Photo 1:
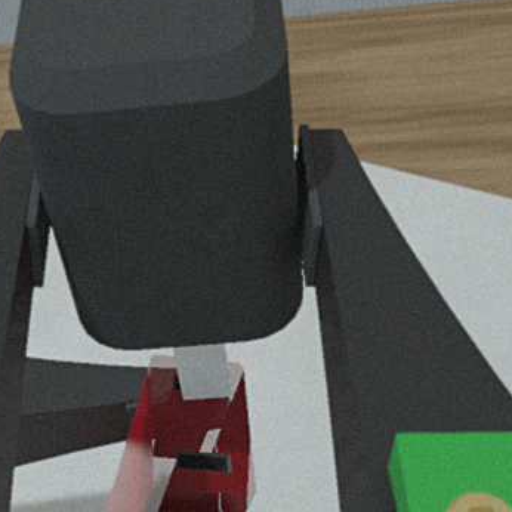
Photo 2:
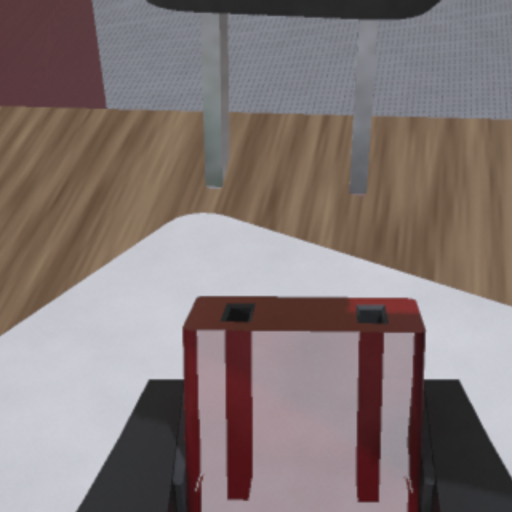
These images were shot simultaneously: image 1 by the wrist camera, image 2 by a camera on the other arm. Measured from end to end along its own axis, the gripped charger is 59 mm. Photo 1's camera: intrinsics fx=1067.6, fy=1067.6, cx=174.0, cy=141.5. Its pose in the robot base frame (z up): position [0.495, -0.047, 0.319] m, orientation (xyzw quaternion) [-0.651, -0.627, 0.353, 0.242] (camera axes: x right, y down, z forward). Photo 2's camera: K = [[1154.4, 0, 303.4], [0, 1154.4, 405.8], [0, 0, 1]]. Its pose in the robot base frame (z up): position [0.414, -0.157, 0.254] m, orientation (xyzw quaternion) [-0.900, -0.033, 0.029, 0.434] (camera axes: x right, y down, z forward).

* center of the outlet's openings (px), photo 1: (201, 421)
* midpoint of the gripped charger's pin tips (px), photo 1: (206, 354)
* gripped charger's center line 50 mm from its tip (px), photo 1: (156, 65)
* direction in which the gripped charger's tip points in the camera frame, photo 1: [0.12, 0.73, 0.67]
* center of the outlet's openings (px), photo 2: (305, 313)
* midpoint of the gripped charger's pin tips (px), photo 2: (288, 178)
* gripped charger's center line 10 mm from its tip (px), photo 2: (290, 70)
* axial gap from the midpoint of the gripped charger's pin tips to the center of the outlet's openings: 12.9 mm
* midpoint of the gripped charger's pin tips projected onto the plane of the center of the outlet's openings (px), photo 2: (287, 317)
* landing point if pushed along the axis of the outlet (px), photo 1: (186, 410)

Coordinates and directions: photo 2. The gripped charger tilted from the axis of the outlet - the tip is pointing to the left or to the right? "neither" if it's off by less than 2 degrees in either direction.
neither

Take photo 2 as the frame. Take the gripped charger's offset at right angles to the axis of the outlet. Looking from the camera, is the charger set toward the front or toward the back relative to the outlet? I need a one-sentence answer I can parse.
It is set toward the front.

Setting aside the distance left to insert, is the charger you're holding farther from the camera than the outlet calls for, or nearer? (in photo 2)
Nearer

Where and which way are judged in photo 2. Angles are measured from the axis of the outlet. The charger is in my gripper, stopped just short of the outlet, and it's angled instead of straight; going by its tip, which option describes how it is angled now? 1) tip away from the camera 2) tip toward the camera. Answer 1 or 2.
1

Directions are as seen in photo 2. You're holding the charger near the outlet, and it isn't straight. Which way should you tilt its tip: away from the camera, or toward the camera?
toward

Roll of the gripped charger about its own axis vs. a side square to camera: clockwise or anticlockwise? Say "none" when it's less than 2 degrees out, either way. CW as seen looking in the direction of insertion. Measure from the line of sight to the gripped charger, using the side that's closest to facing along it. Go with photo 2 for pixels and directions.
clockwise

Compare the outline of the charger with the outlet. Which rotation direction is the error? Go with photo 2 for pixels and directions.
Clockwise

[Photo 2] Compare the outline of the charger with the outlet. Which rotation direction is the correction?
Counterclockwise

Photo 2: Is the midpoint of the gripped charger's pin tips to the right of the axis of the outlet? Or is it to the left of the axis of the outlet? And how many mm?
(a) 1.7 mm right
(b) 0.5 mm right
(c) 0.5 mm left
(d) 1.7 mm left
d

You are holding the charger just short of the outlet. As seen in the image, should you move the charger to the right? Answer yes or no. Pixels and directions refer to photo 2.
Yes

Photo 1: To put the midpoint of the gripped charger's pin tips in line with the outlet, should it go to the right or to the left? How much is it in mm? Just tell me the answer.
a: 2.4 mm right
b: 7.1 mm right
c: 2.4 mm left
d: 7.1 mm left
a

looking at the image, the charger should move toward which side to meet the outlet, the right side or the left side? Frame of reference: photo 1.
the right side
